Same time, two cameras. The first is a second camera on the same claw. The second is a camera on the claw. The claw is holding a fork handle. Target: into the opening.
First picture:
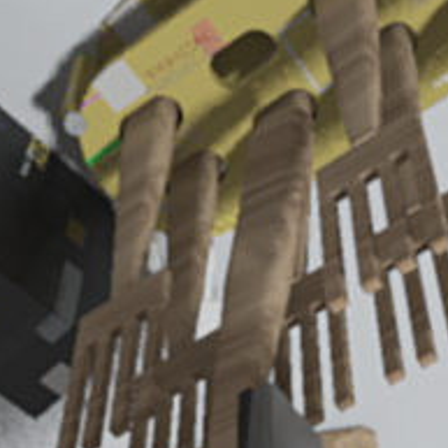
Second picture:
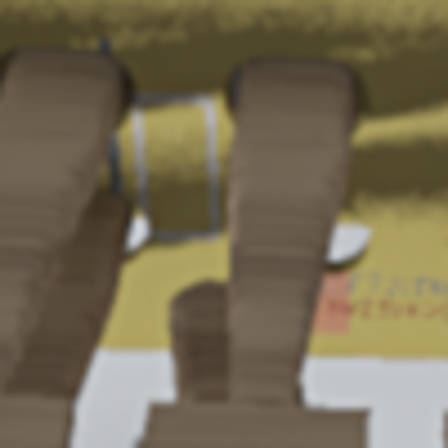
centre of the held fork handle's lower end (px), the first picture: (284, 118)
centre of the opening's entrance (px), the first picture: (243, 59)
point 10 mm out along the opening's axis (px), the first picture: (242, 79)
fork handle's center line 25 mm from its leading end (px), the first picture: (272, 191)
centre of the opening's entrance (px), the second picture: (299, 236)
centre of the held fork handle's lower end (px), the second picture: (227, 295)
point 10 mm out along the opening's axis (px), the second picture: (295, 277)
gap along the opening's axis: 25 mm
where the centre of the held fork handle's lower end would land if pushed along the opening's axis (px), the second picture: (243, 188)
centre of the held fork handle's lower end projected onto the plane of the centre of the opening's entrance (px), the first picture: (281, 64)
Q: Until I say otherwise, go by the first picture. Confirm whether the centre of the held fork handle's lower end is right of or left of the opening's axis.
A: right
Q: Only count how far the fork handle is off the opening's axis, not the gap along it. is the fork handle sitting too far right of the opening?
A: yes
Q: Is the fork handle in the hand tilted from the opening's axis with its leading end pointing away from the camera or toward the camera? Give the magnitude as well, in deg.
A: 4° toward
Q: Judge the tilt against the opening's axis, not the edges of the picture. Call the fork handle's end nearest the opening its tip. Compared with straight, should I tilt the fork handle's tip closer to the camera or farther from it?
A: Farther from the camera.
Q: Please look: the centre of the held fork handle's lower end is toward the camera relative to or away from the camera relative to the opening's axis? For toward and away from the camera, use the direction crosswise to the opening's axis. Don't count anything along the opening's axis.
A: away
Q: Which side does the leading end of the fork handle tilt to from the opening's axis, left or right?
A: right
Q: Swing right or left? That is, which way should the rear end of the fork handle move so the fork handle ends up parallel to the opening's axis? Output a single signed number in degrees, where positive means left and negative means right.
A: -6
